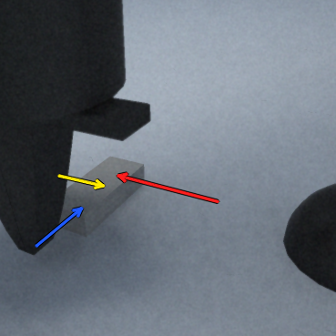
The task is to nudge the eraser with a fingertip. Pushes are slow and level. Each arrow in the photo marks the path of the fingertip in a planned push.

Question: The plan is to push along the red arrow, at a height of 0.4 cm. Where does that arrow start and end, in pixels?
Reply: From [217, 201] to [118, 175]

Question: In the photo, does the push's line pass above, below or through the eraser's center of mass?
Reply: Above it

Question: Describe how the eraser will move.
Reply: It slides, and turns counterclockwise by about 30° (seen from above).
